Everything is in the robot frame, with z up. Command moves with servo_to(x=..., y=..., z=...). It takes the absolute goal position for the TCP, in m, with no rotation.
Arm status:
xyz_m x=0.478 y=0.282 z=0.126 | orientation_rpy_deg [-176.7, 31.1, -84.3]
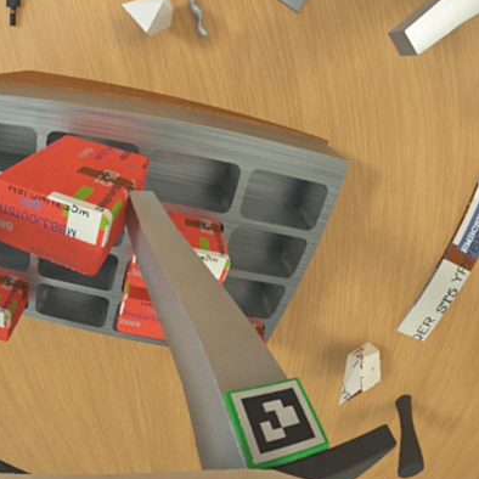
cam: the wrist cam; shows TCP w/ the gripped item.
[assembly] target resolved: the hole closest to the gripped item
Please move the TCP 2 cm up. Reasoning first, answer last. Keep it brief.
Now at x=0.478 y=0.282 z=0.126
Move by x=0.000 y=0.000 z=0.020
x: 0.478 + 0.000 = 0.478
y: 0.282 + 0.000 = 0.282
z: 0.126 + 0.020 = 0.146
So: servo_to(x=0.478, y=0.282, z=0.146)
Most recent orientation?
[-176.7, 31.1, -84.3]
